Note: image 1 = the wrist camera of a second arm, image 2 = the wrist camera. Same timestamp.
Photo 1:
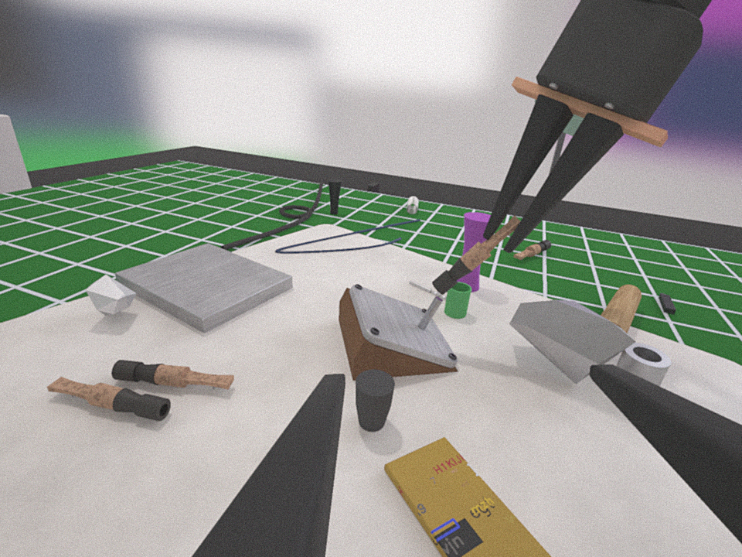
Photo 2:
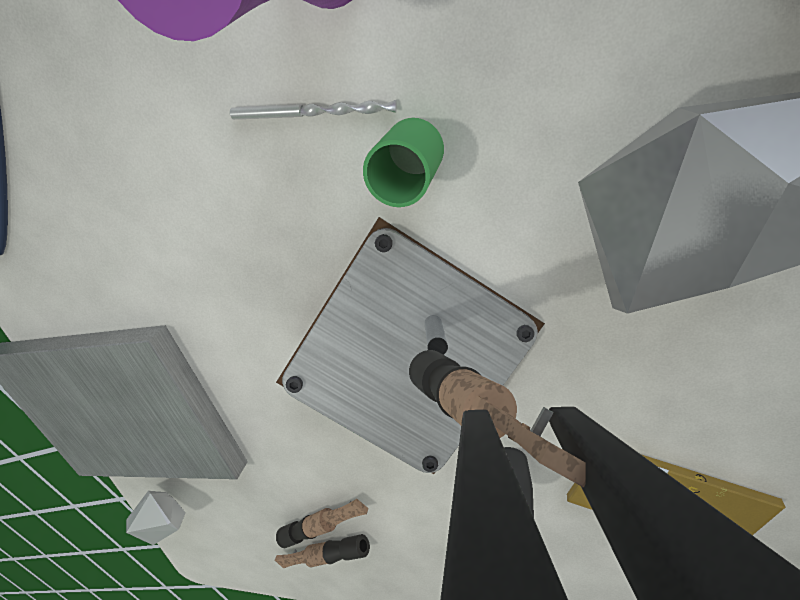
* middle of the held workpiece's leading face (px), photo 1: (437, 288)
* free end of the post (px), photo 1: (439, 298)
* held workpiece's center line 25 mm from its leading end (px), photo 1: (464, 265)
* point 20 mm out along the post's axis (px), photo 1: (453, 276)
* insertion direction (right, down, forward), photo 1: [-0.45, 0.83, 0.32]
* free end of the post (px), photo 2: (437, 347)
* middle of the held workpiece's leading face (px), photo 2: (428, 370)
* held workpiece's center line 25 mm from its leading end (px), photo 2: (458, 391)
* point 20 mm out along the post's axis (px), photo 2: (442, 371)
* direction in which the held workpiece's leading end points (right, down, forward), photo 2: [-0.25, -0.07, 0.97]
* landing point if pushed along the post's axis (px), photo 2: (427, 362)
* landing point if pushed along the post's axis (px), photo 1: (432, 296)
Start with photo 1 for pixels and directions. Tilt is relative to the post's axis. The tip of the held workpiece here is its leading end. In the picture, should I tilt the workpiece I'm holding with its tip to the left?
No
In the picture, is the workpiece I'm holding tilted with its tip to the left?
Yes
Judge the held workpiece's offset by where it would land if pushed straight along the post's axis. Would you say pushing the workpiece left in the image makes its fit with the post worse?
Yes
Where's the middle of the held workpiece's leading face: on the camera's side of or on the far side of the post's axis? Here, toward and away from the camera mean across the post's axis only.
camera's side
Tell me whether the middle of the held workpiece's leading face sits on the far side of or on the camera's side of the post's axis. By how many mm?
3.2 mm to the camera's side
